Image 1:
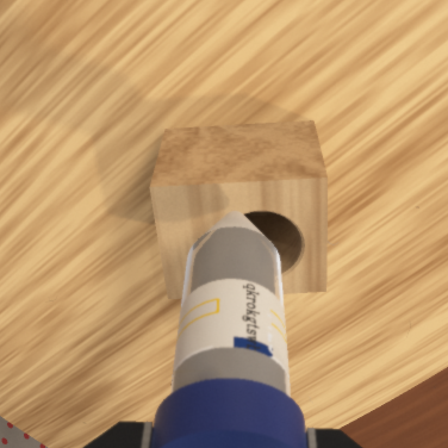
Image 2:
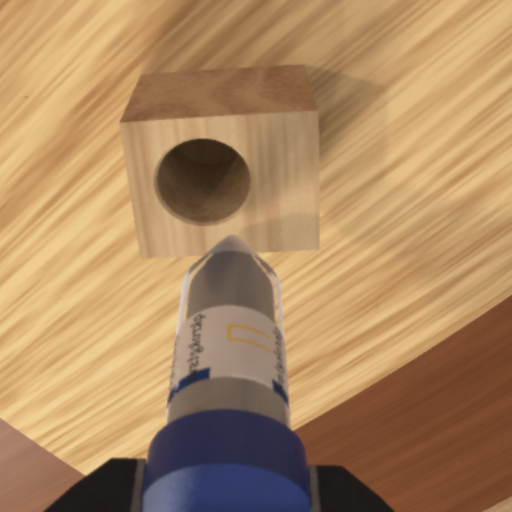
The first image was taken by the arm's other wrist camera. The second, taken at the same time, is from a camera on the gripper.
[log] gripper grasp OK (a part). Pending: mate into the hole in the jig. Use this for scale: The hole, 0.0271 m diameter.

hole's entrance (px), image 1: (260, 247)
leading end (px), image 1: (234, 219)
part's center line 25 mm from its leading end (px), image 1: (233, 270)
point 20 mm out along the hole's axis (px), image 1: (262, 286)
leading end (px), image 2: (232, 244)
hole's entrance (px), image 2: (203, 183)
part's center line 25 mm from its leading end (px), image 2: (231, 296)
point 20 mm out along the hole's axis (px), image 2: (199, 218)
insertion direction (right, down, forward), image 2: [0.01, -0.47, 0.89]
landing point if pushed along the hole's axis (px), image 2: (232, 230)
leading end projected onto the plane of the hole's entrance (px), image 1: (235, 206)
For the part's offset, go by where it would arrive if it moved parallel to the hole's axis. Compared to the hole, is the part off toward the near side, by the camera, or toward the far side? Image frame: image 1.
Toward the near side, 16 mm.
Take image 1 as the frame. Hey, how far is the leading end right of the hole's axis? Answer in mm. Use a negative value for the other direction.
-8
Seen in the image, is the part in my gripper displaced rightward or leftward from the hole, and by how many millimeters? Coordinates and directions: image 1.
Leftward, 8 mm
